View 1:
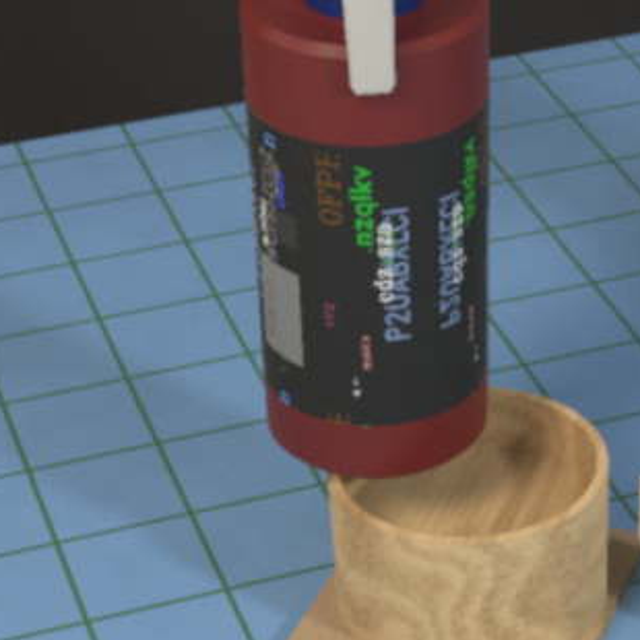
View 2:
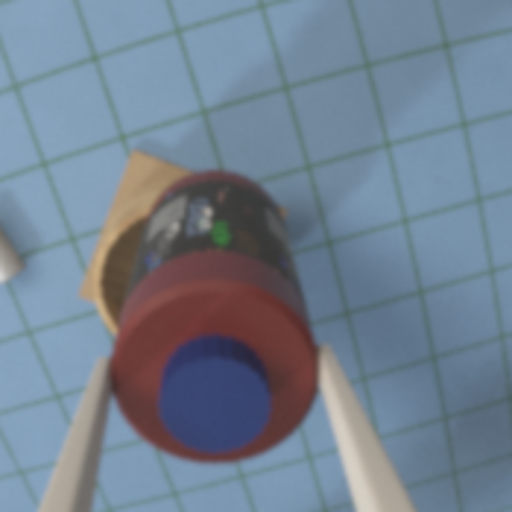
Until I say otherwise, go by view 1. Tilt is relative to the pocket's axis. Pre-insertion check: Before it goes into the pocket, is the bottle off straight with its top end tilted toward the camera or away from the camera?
Its top end is tilted 2° toward the camera.
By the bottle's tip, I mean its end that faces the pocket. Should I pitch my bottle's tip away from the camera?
No.
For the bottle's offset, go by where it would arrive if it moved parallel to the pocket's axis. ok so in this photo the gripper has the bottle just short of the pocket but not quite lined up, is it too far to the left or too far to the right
too far to the left
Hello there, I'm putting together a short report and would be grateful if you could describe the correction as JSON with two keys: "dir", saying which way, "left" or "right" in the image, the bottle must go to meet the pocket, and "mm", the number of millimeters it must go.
{"dir": "right", "mm": 21}
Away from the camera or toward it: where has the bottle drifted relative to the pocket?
Away from it
